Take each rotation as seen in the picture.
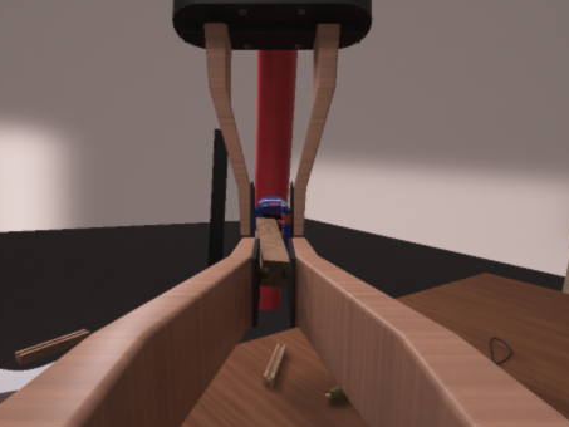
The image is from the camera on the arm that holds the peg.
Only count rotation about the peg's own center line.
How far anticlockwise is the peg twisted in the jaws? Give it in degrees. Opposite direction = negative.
-6
